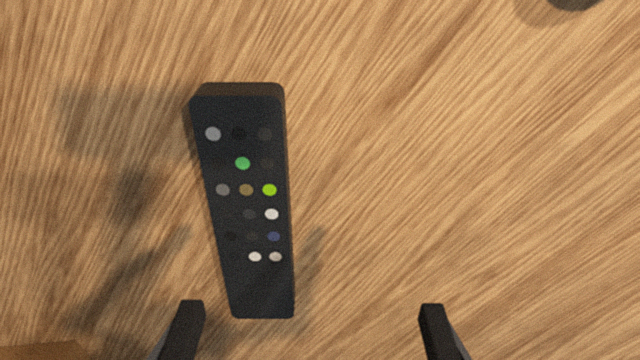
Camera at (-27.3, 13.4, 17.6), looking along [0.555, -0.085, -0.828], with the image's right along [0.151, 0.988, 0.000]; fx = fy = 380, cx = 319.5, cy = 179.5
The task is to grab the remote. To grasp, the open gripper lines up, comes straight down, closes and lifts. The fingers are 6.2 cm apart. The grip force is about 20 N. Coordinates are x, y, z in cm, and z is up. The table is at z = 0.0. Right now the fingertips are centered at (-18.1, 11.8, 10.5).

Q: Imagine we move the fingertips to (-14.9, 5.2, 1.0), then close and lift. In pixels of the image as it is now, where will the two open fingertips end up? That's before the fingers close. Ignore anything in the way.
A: (153, 212) and (264, 214)

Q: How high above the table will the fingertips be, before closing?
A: 1.0 cm

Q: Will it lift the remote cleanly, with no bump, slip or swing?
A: No

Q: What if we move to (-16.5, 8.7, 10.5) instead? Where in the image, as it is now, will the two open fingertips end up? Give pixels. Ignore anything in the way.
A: (130, 348) and (324, 351)

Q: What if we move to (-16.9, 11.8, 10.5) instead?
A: (217, 332) and (419, 335)
